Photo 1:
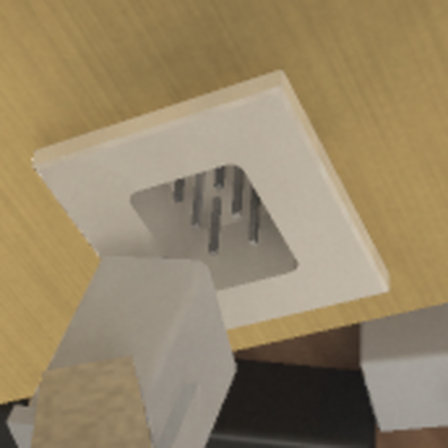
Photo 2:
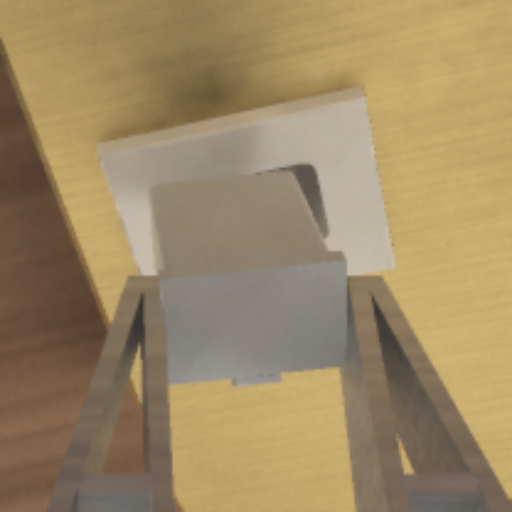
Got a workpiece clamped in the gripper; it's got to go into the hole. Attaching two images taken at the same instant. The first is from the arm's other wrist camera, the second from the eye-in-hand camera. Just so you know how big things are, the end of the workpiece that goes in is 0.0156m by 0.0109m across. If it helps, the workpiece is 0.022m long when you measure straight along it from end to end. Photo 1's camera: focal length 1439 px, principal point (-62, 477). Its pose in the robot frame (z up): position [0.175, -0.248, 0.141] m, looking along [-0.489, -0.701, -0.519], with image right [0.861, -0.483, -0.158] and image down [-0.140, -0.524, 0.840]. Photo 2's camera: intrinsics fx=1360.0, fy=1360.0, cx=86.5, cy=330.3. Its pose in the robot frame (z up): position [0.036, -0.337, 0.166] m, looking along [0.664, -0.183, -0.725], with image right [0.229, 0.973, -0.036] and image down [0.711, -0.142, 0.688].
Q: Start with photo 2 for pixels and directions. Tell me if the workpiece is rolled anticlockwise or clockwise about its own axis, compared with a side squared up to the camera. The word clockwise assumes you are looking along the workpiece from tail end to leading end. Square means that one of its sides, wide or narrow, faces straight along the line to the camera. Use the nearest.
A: Clockwise

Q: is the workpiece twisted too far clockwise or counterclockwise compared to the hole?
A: clockwise

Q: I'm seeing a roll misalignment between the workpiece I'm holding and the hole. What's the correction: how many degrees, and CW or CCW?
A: 11° CCW

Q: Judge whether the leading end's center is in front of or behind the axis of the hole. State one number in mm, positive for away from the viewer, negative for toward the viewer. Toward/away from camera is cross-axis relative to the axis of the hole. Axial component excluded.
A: -4.8

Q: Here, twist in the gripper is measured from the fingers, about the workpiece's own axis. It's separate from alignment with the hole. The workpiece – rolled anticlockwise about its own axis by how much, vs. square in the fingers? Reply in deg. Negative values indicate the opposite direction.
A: 5

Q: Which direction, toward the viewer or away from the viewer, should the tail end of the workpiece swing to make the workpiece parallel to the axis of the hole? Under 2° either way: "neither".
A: Away

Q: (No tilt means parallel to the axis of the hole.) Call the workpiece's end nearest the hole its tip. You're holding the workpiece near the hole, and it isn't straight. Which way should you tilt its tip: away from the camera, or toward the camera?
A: toward

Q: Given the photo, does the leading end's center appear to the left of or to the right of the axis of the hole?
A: Left

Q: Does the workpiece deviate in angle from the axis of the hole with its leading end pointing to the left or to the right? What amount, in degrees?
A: 6° left

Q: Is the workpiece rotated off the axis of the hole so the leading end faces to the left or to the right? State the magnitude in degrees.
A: 6° left
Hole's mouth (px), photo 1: (215, 233)
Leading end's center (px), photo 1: (170, 314)
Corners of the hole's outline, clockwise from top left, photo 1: (124, 195), (238, 161), (302, 269), (194, 296)
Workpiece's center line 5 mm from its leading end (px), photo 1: (153, 351)
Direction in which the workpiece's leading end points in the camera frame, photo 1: [0.40, -0.77, 0.49]
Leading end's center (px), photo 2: (223, 222)
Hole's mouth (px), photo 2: (251, 215)
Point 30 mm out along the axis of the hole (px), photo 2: (267, 409)
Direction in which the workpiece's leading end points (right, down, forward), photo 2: [-0.05, -0.49, 0.87]
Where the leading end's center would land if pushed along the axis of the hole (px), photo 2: (221, 184)
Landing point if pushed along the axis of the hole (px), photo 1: (175, 261)

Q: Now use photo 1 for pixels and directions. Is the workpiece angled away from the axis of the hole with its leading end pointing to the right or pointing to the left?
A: Right

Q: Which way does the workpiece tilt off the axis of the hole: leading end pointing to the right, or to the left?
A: Right
